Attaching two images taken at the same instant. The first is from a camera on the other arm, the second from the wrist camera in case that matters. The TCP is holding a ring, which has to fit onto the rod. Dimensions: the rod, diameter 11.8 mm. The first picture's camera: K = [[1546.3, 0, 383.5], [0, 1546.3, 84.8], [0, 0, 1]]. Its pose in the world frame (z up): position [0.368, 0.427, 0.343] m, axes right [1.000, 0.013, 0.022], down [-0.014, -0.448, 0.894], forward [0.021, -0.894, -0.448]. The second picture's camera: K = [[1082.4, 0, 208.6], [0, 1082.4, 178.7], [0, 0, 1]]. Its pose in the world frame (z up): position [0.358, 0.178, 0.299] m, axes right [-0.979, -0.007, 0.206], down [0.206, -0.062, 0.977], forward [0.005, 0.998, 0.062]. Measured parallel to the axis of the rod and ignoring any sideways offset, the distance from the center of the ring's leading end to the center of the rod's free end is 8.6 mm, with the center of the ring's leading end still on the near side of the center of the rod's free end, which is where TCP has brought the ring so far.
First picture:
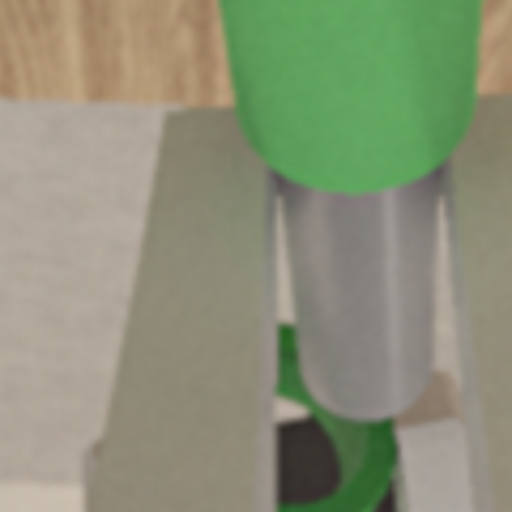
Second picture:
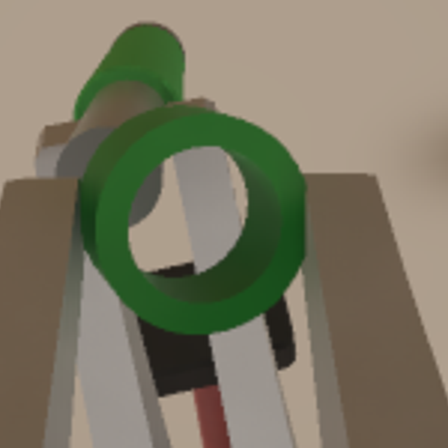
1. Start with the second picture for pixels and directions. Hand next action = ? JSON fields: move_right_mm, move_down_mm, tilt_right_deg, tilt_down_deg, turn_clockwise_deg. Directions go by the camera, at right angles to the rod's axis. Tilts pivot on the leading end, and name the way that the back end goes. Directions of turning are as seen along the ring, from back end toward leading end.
{"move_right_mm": -7.7, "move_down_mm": -1.0, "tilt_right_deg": -15, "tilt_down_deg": 4, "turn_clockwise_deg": 0}
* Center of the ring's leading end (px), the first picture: (288, 425)
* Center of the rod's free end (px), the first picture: (367, 356)
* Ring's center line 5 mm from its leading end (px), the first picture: (277, 446)
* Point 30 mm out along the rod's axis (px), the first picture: (372, 484)
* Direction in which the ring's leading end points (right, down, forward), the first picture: [0.26, -0.56, -0.79]
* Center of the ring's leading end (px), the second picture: (178, 206)
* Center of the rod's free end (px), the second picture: (108, 179)
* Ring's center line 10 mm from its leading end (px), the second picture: (205, 224)
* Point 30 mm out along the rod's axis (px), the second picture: (82, 258)
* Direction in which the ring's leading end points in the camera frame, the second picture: [-0.28, -0.15, 0.95]
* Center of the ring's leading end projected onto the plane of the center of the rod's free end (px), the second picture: (178, 187)
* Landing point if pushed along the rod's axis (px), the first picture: (282, 385)
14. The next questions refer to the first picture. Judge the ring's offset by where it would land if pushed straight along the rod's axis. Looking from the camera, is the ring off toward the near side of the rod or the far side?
Near side
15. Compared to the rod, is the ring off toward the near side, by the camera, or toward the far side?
Toward the near side, 1.9 mm.
